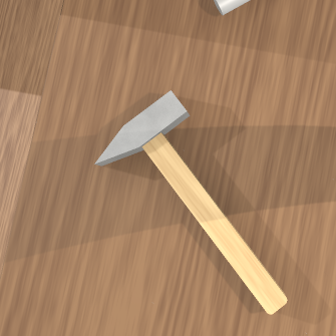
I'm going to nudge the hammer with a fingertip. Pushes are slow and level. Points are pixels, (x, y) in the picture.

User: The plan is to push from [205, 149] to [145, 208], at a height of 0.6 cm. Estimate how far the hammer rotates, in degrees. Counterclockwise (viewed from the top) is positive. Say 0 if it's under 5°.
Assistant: -48
